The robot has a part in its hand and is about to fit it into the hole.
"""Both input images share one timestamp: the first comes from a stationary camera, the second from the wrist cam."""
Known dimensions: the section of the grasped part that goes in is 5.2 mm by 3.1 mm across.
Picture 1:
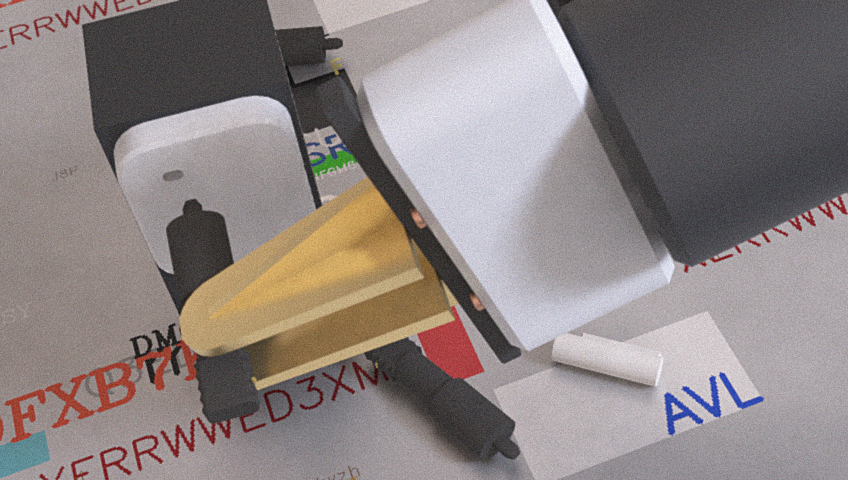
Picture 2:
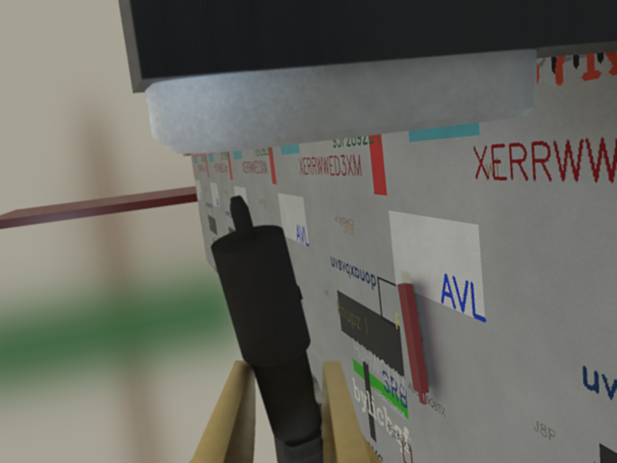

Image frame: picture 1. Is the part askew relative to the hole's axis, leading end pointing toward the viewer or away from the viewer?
toward
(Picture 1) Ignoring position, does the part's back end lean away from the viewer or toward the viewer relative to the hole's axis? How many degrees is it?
away, 8 degrees
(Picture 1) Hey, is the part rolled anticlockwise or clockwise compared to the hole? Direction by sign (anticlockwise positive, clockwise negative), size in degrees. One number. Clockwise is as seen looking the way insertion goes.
1
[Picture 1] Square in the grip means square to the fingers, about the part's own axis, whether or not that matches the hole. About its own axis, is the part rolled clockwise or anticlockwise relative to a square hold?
clockwise
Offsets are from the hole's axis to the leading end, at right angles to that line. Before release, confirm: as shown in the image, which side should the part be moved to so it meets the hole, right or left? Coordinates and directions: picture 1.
Left
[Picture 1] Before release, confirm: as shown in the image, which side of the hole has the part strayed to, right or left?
Right
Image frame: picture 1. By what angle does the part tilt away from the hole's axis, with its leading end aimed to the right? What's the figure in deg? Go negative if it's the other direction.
-1
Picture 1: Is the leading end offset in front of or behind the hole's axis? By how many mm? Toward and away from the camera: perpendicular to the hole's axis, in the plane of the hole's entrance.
in front, 0.6 mm
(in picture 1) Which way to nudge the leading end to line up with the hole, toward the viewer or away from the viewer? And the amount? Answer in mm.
away, 0.6 mm
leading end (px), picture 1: (190, 201)
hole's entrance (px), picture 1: (173, 175)
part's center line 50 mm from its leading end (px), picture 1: (224, 370)
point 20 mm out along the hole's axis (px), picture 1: (182, 232)
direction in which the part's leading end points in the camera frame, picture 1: [-0.25, -0.83, 0.50]
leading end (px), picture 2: (236, 197)
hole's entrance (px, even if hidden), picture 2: (226, 136)
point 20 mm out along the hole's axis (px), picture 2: (239, 244)
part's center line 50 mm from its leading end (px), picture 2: (299, 434)
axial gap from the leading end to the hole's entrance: 10.6 mm
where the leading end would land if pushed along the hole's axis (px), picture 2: (228, 137)
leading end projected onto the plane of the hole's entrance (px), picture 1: (185, 172)
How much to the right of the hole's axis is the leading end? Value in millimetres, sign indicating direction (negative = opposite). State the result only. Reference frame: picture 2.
0.5
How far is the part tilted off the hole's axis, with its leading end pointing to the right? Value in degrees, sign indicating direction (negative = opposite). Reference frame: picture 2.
-8
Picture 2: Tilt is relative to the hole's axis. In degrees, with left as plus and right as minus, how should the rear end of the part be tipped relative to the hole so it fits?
+8°
